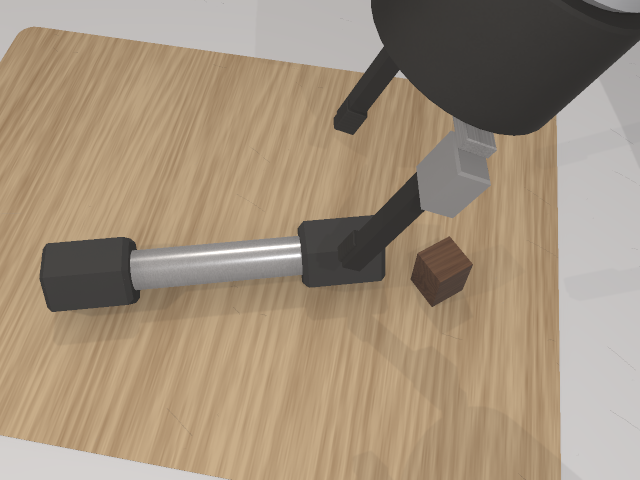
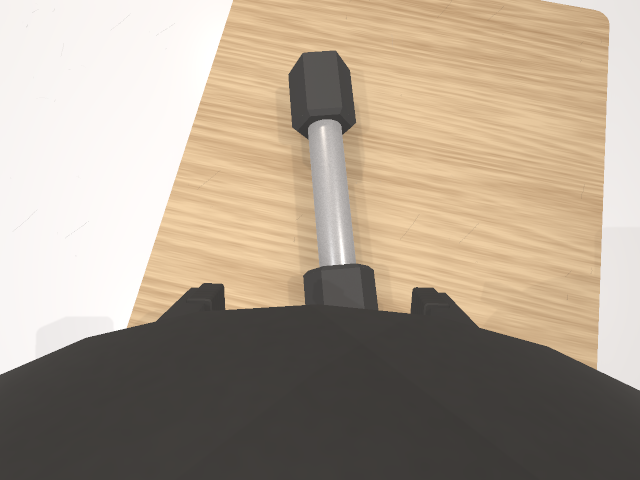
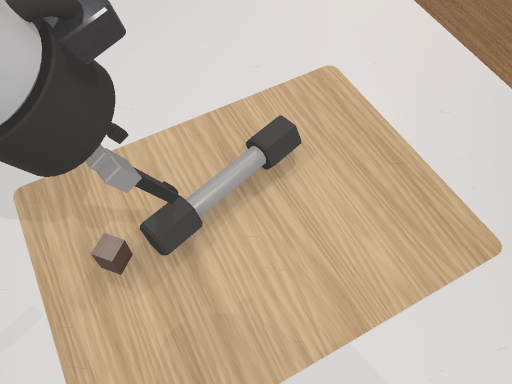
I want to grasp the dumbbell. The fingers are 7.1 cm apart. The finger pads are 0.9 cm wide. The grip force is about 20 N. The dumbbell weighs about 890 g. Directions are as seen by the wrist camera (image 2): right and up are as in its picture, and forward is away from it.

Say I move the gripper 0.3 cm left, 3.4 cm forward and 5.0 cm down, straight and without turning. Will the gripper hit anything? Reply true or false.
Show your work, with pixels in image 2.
Path of the gripper's tip: (318, 299) to (312, 389)
Height above the table: 10.6 cm to 6.3 cm
Nothing is in the way.
Answer: false

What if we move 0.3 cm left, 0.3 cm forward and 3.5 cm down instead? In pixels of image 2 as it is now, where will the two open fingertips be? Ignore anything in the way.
(219, 386) and (401, 389)

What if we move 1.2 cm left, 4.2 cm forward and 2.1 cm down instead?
(224, 324) and (364, 327)

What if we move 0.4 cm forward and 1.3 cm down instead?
(227, 329) and (408, 332)

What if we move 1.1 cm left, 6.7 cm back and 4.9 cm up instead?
(59, 92) and (453, 100)
